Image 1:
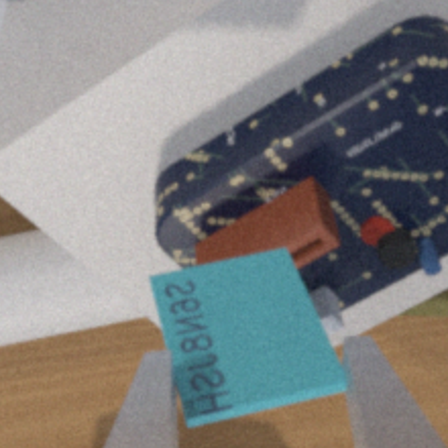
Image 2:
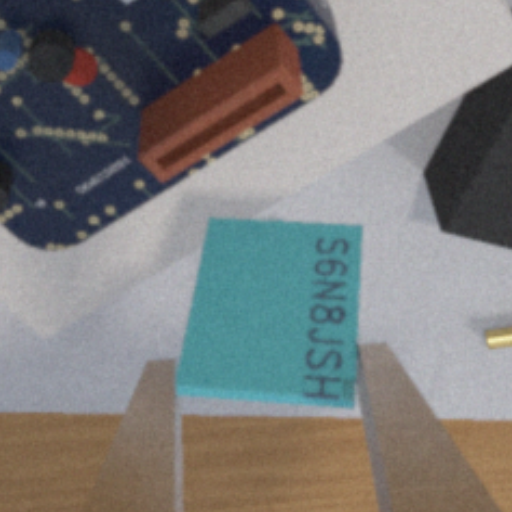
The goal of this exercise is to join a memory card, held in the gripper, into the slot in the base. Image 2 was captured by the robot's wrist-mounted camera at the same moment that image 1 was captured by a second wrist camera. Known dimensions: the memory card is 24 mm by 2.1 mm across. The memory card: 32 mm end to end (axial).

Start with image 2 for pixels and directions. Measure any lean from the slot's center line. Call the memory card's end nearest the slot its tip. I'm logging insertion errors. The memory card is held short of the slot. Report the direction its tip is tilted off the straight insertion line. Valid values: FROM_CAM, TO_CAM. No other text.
TO_CAM
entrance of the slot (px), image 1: [268, 271]
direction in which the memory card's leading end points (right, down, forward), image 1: [-0.22, -0.49, 0.85]
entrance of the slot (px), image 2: [219, 127]

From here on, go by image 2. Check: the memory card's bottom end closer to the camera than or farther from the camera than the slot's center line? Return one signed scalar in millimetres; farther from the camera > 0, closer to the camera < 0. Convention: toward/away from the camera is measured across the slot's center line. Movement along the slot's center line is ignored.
12.7

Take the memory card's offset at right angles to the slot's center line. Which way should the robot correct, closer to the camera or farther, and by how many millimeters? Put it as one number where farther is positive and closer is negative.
-12.7 mm
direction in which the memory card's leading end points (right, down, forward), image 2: [0.14, -0.62, 0.77]
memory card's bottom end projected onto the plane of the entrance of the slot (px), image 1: [214, 226]
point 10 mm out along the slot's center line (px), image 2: [221, 165]
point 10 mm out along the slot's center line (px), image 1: [274, 312]
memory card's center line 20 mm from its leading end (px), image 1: [247, 346]

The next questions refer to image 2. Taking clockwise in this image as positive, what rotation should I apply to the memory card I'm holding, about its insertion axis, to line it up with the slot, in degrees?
-33°

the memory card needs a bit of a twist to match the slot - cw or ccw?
ccw
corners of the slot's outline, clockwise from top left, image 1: [212, 297], [319, 237], [326, 244], [219, 304]
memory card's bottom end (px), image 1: [218, 265]
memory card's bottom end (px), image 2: [285, 224]
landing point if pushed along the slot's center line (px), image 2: [281, 186]
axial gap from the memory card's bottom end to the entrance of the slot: 9.7 mm

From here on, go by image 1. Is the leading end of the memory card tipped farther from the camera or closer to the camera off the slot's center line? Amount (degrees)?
5° farther
